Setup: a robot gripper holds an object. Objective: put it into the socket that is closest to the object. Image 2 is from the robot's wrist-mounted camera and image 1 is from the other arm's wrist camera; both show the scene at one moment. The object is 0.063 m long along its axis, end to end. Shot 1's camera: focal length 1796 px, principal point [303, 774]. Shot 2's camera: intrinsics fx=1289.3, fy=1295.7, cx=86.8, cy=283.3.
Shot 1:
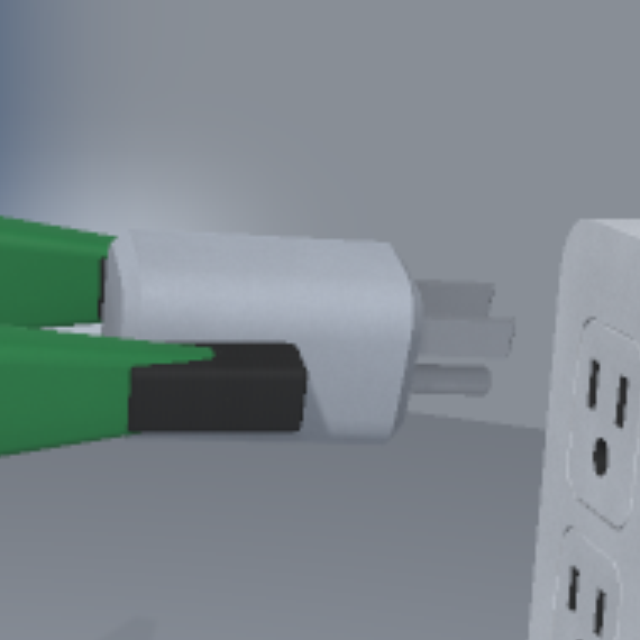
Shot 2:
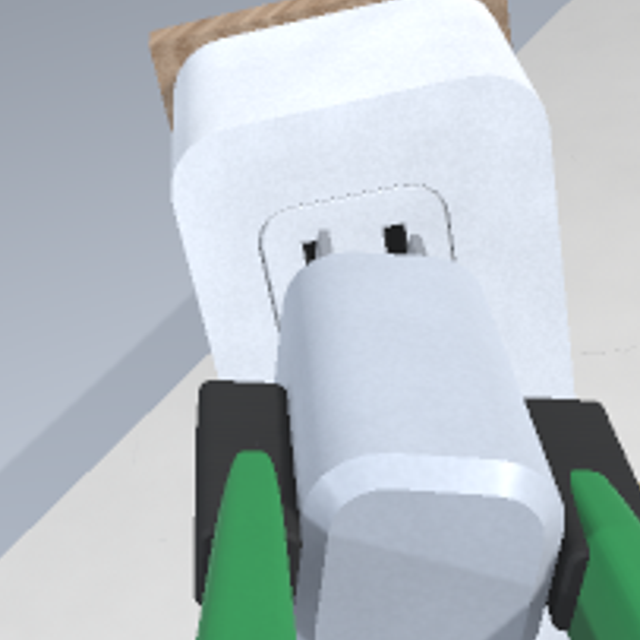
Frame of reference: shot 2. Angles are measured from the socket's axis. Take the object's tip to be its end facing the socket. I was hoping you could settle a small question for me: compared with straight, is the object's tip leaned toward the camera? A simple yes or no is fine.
No

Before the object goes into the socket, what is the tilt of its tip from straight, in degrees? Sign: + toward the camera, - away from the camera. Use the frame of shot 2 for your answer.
-3.1°

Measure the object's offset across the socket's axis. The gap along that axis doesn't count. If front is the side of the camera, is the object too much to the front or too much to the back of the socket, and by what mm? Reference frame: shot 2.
Too much to the front, 13 mm.

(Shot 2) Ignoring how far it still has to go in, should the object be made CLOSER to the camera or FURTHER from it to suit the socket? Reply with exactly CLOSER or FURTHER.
FURTHER

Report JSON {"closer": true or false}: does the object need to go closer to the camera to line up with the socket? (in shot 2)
{"closer": false}

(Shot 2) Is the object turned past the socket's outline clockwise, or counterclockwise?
clockwise
